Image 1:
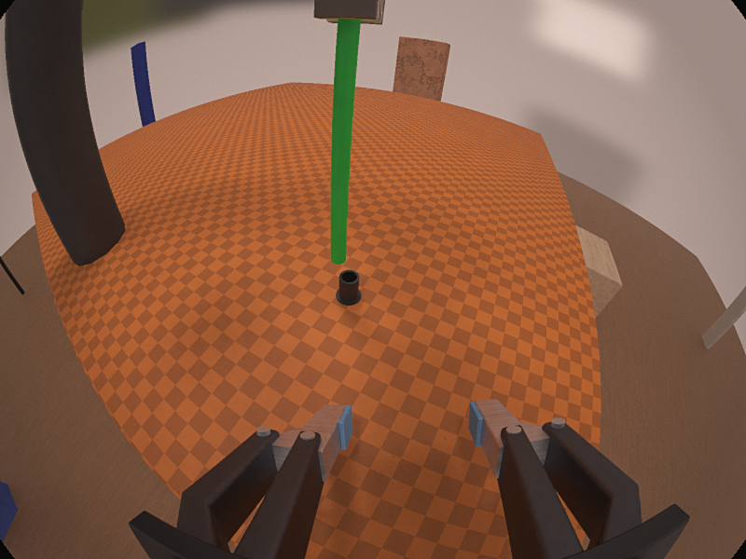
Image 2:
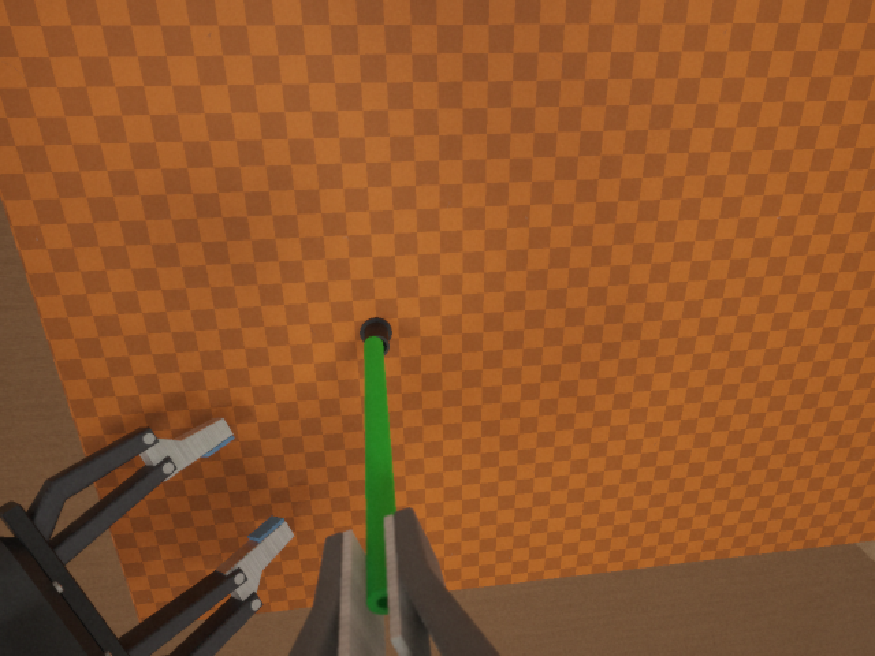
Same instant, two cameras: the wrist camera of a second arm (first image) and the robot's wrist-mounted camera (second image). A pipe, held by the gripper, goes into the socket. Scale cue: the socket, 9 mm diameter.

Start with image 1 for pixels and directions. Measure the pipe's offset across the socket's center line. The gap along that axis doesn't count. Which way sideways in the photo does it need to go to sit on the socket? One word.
right

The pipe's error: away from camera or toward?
Away from the camera.
